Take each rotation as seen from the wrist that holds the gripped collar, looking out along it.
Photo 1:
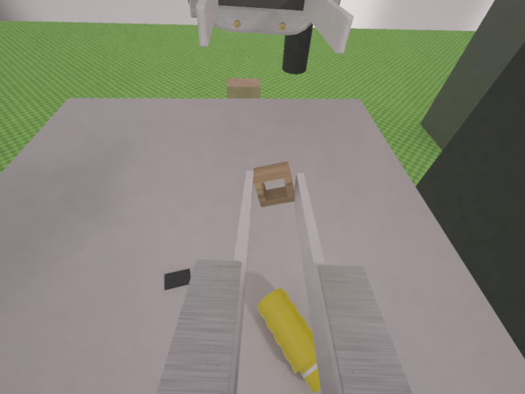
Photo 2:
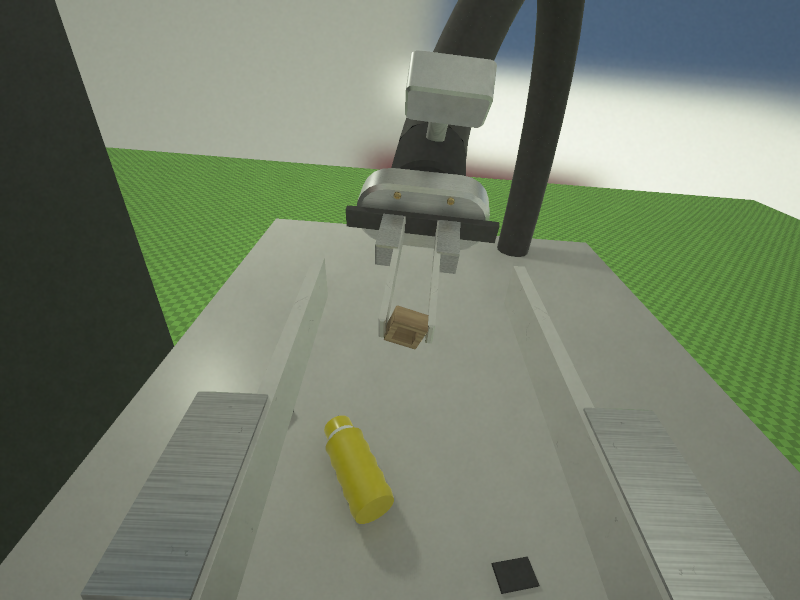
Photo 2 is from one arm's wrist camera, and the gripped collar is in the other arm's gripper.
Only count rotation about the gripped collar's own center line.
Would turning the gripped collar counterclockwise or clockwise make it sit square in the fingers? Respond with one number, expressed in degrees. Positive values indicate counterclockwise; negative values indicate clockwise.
-16
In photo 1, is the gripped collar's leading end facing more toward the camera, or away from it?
away
